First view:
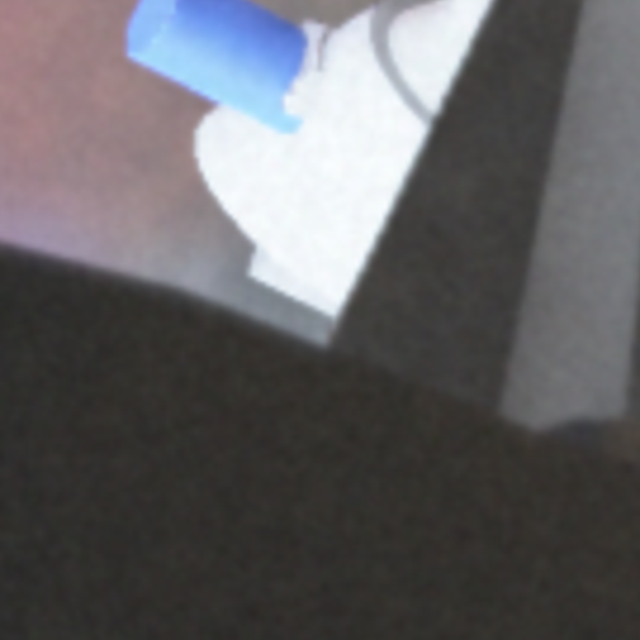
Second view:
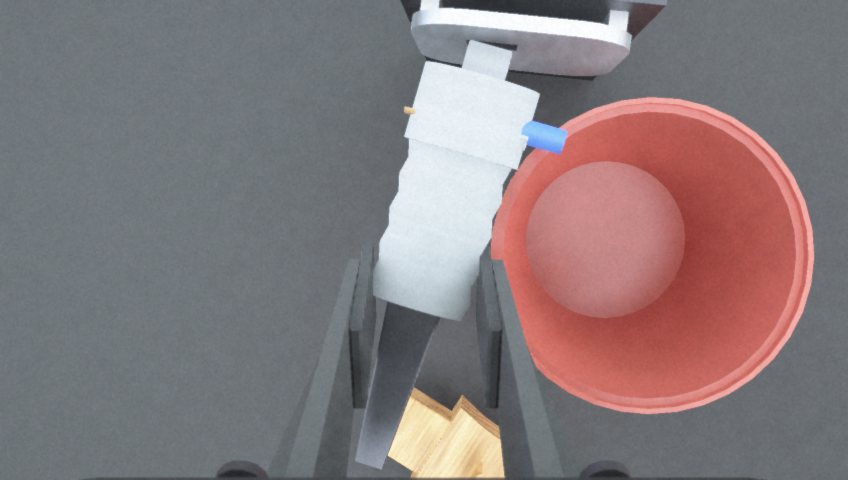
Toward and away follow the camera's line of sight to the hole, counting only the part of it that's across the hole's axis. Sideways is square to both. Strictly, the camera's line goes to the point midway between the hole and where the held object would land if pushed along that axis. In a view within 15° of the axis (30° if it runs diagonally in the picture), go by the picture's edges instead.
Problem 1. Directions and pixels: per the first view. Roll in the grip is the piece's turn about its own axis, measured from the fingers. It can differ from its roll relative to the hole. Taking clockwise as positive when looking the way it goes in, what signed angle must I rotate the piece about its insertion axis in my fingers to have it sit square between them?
5°

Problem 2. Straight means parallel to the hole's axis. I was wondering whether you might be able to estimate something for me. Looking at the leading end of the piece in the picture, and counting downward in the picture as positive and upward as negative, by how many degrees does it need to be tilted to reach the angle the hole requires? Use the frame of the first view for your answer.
+9°

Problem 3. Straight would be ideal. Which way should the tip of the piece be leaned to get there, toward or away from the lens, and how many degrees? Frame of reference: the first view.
Away from the lens, 4°

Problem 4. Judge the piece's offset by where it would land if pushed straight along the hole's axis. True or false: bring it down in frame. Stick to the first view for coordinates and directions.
False

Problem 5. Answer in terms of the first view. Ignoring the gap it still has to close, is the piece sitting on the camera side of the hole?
Yes
